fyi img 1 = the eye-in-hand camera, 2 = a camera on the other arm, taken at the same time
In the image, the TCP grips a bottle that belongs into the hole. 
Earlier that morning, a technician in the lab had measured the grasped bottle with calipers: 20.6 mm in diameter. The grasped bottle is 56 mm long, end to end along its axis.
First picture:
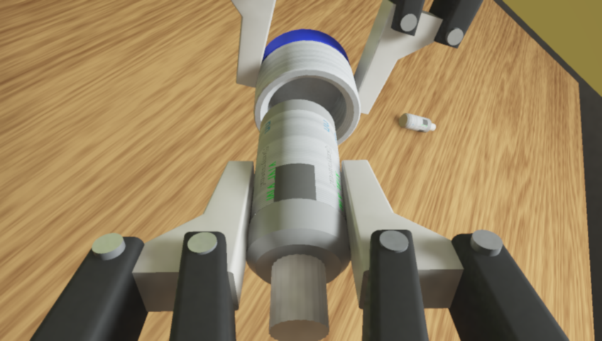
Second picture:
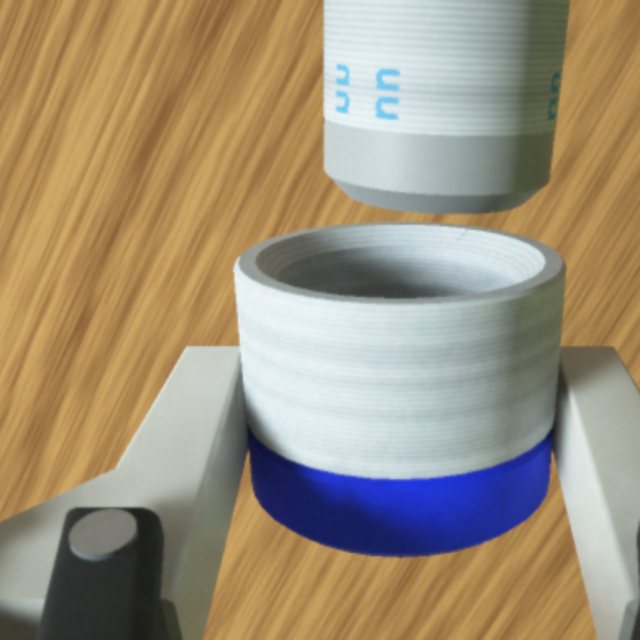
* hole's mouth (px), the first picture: (307, 116)
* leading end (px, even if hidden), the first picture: (297, 126)
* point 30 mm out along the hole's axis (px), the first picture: (314, 194)
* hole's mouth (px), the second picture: (400, 255)
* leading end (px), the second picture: (435, 194)
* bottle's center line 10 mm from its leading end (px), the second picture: (442, 79)
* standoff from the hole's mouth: 0.58 cm
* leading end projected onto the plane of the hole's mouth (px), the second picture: (434, 255)
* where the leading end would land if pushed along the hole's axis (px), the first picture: (296, 114)

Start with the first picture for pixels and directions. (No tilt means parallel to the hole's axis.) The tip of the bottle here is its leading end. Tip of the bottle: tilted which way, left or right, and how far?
2° to the right

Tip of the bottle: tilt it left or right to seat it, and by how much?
Left by 2°

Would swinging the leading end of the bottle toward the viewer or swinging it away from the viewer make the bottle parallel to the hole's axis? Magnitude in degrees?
1° toward

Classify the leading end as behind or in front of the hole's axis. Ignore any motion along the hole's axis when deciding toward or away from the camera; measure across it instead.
in front

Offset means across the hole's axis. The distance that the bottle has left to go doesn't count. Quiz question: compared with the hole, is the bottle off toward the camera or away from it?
Toward it
